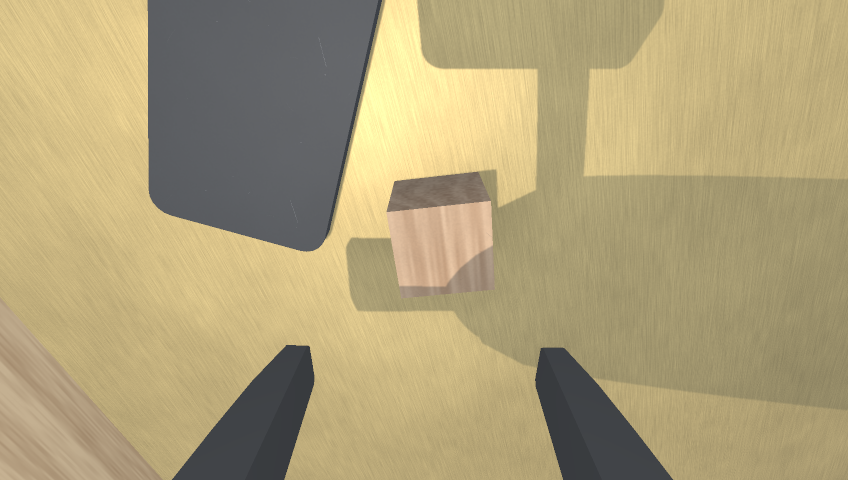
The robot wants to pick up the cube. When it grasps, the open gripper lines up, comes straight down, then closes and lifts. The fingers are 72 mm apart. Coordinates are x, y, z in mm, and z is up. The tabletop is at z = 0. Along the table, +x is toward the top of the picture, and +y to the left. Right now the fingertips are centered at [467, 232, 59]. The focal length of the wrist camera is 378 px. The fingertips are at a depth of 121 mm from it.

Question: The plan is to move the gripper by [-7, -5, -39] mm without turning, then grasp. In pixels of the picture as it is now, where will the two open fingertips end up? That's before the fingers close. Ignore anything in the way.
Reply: [352, 307] and [523, 308]

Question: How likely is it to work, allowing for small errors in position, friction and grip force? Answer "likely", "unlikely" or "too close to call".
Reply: unlikely
